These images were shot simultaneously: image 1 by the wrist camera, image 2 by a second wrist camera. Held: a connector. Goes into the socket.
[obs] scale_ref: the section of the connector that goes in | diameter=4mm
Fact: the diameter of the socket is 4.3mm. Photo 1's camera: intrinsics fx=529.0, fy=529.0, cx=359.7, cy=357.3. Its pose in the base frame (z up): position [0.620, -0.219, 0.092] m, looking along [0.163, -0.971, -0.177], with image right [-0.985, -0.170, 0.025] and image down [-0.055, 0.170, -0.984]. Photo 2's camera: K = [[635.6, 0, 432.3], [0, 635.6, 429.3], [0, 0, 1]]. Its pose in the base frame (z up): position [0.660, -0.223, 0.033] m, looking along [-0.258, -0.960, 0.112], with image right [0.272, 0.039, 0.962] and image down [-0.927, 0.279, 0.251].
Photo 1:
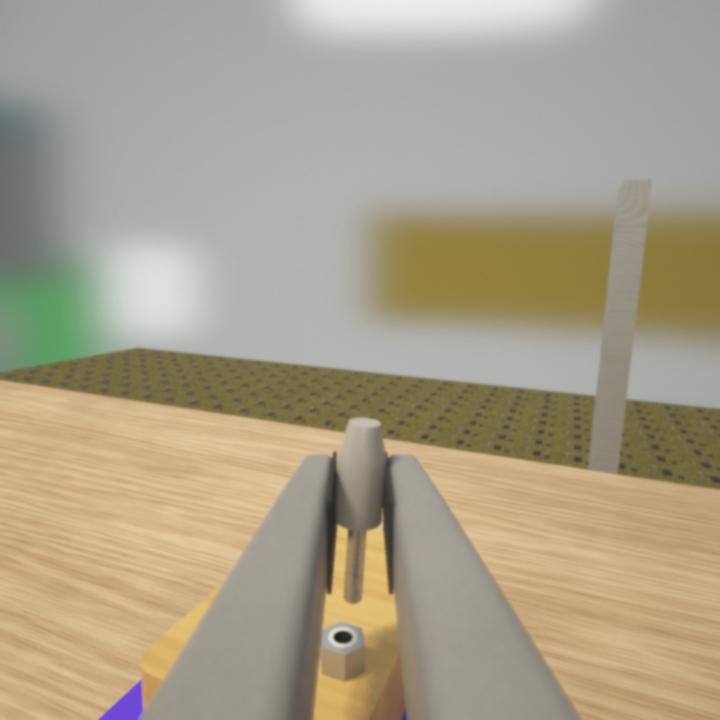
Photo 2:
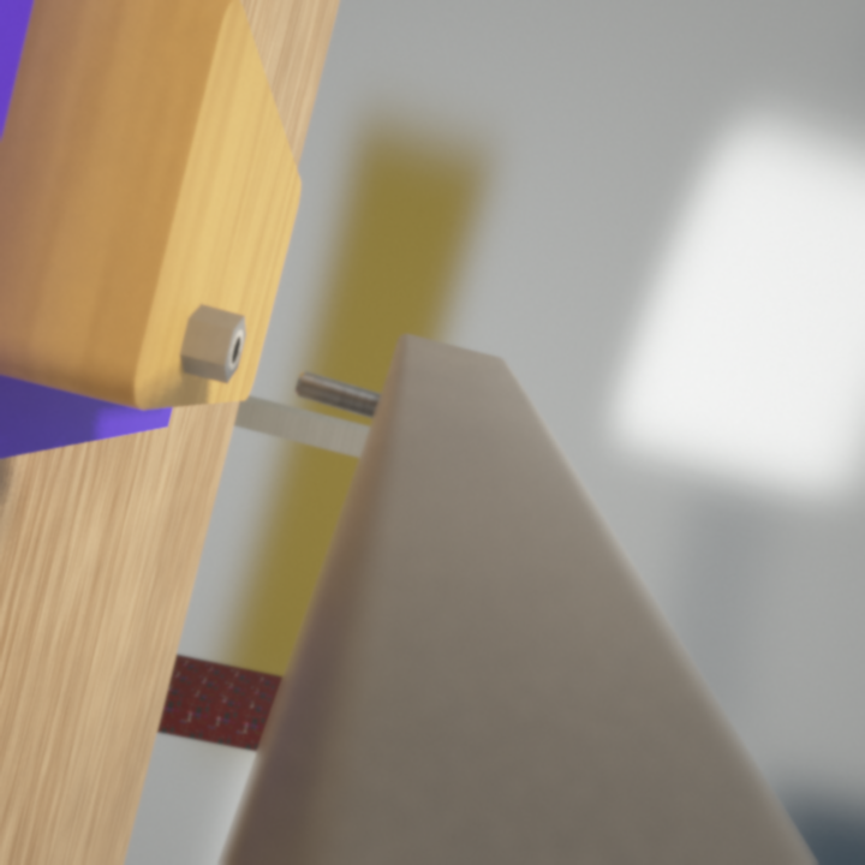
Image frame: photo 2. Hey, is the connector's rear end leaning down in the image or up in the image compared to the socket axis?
down
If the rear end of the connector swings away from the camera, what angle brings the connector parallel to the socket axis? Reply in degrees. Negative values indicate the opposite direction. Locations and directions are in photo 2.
-1
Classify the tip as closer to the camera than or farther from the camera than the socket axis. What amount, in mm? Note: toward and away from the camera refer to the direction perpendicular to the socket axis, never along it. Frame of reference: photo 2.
closer, 0.7 mm
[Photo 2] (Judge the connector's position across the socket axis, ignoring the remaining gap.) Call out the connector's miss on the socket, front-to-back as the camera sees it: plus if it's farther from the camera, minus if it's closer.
-0.7 mm
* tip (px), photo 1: [352, 600]
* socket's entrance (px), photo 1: [342, 637]
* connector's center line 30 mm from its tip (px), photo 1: [361, 463]
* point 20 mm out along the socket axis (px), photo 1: [344, 551]
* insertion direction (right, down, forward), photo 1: [-0.03, 0.98, 0.18]
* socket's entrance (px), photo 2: [236, 349]
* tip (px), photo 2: [297, 382]
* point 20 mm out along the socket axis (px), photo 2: [367, 384]
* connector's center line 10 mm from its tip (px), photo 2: [362, 401]
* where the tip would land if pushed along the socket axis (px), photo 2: [231, 365]
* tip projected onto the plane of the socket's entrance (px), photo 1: [351, 642]
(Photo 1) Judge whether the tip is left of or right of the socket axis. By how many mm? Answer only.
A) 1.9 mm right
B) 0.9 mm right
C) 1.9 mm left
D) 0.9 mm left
A
